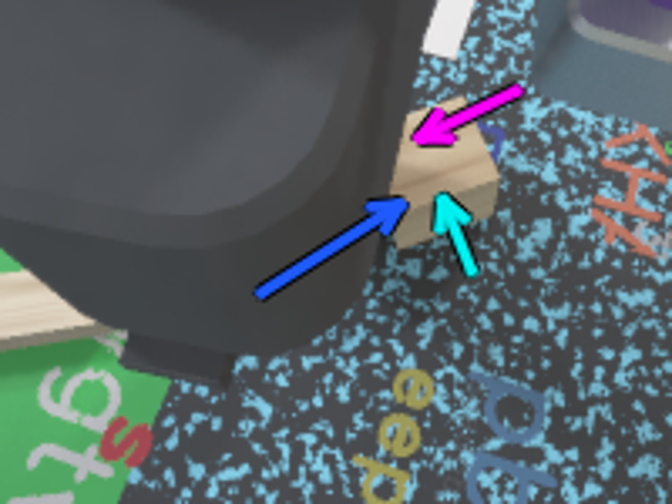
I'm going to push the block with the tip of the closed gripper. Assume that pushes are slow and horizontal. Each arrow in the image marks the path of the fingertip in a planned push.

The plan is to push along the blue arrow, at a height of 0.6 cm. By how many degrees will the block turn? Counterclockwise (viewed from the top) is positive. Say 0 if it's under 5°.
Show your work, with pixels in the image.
The push goes from (260, 293) to (400, 204).
In the image, it goes mostly right.
The center of mass is at (430, 173). Projected to the push's height, it's at (430, 185).
The push's line passes through the center of mass.
Pushing right, through the center of mass, slides it with almost no turn.
Answer: 0
